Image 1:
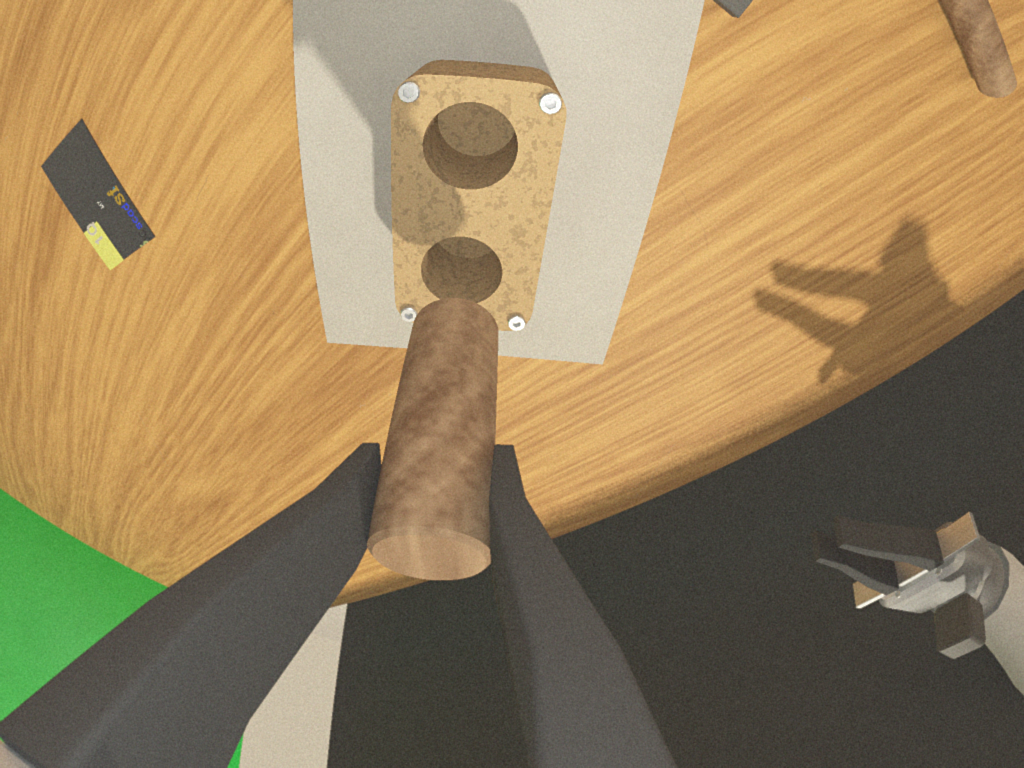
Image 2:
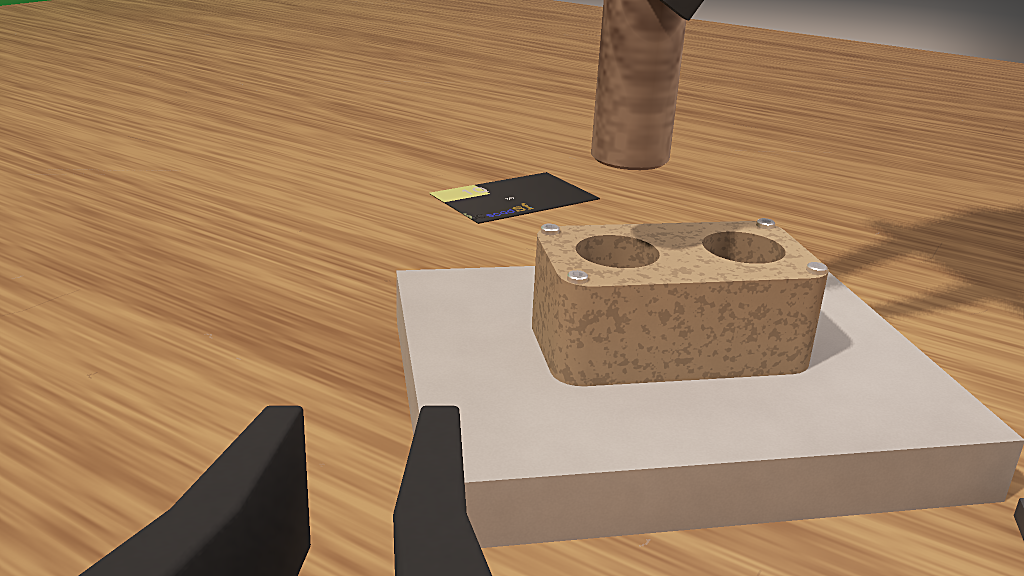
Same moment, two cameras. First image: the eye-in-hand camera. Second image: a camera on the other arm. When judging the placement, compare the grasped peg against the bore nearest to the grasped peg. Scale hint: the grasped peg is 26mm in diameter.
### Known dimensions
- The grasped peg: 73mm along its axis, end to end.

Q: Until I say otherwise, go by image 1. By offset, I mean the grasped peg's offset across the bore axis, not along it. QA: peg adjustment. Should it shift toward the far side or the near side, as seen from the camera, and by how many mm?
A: Far side, 1 mm
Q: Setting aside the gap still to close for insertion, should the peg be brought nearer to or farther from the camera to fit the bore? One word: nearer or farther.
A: farther
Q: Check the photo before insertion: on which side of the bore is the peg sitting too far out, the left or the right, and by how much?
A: The right, 1 mm
